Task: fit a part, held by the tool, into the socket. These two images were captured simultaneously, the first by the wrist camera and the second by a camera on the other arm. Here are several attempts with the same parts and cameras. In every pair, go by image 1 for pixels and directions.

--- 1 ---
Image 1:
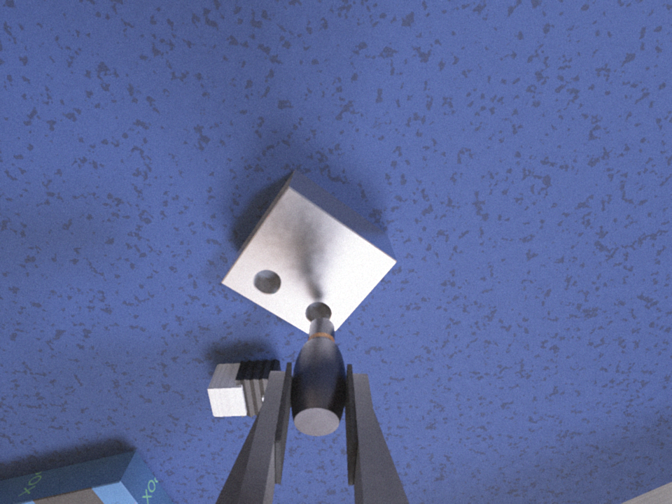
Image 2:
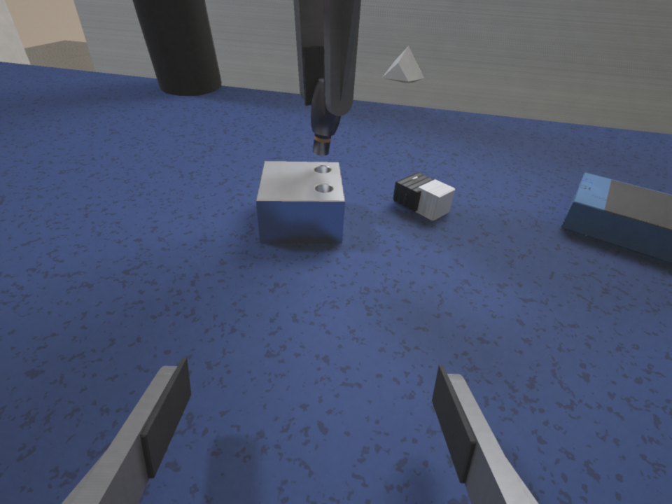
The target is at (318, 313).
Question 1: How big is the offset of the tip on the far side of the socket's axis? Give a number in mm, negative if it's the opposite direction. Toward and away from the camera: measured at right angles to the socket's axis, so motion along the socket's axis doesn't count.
-1
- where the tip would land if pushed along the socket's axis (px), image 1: (322, 312)
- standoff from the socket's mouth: 11 mm

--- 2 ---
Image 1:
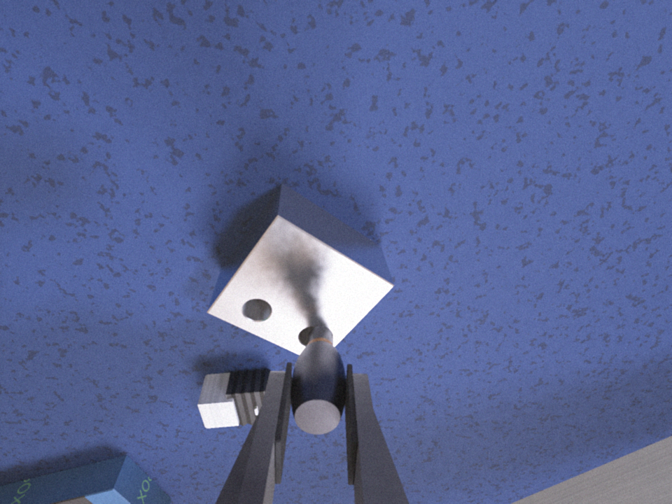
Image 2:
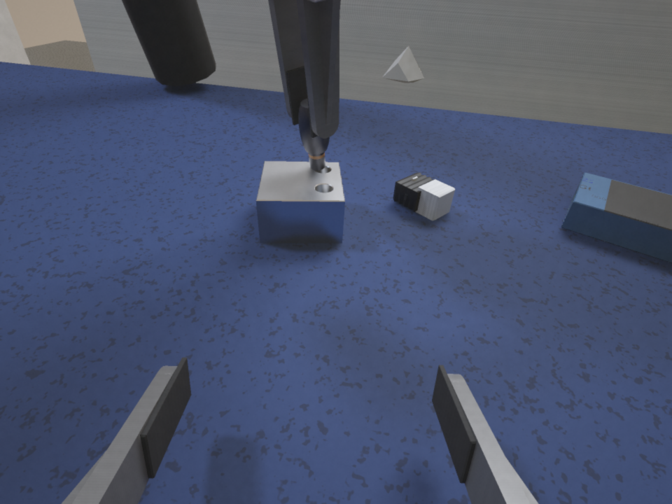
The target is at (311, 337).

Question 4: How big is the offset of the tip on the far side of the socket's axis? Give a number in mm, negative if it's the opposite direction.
-1
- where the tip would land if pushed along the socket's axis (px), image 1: (320, 334)
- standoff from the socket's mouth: 1 mm

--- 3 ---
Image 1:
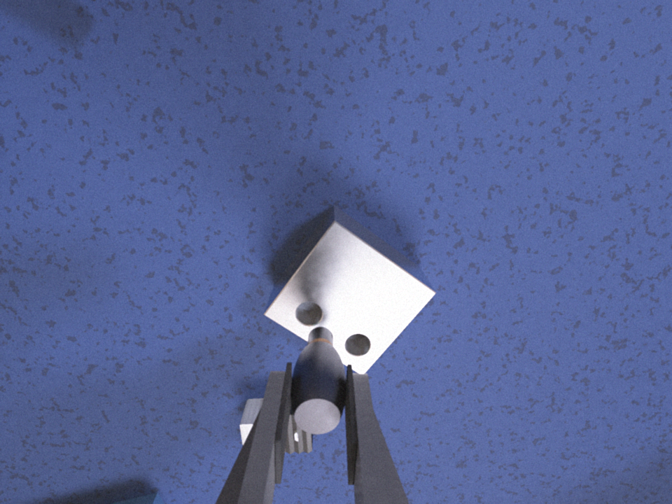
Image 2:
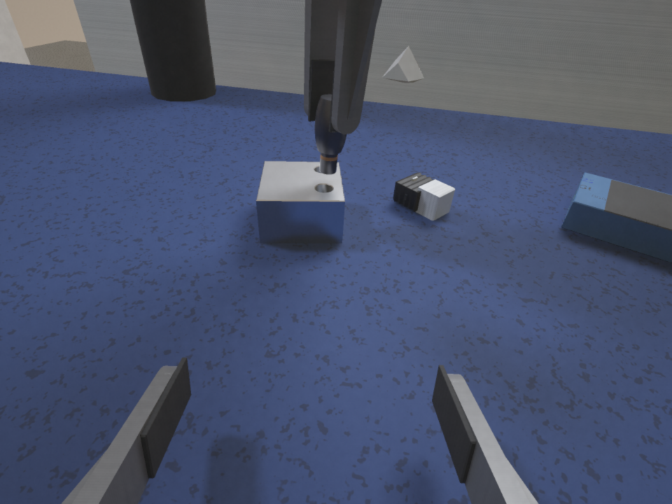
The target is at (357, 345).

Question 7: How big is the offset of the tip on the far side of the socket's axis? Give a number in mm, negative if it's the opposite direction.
-9
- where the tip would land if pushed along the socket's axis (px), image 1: (321, 328)
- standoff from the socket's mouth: 7 mm

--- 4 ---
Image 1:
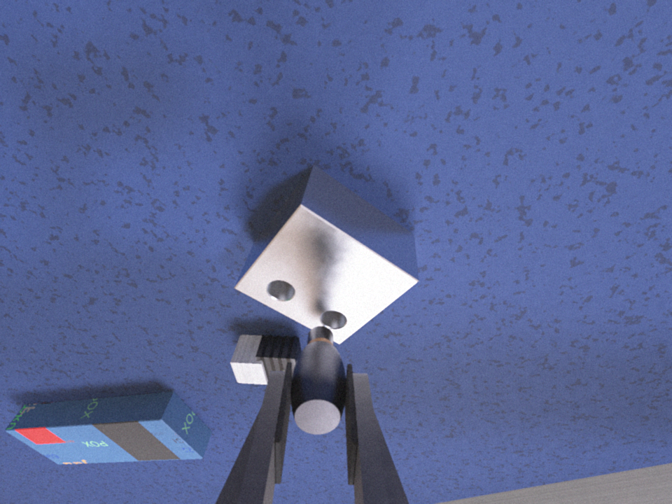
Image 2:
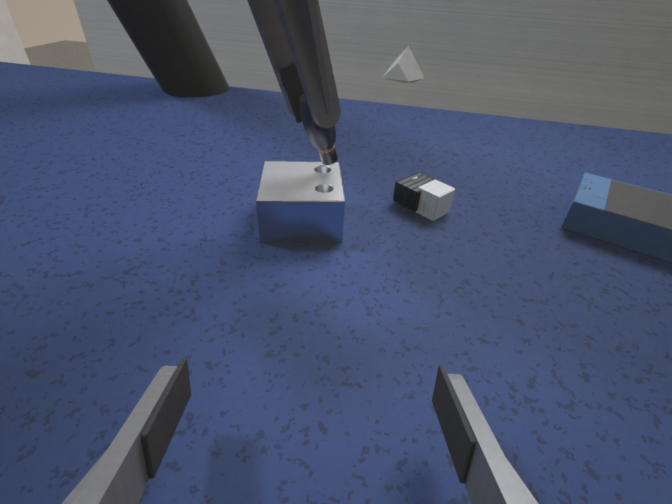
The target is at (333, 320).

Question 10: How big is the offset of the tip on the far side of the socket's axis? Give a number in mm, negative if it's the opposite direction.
3
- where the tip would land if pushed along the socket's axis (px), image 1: (322, 323)
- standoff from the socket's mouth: 7 mm

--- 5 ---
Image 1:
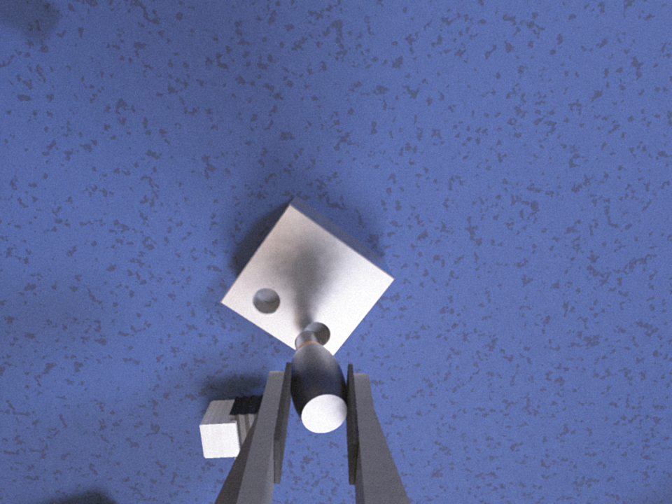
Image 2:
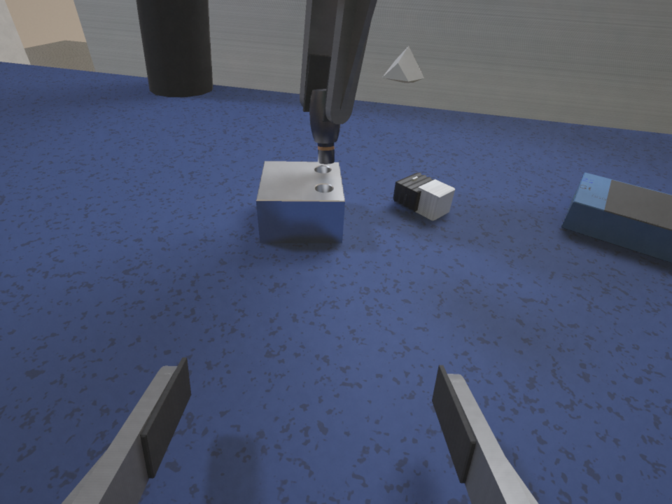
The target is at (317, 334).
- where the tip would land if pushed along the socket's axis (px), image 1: (307, 334)
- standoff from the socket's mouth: 6 mm
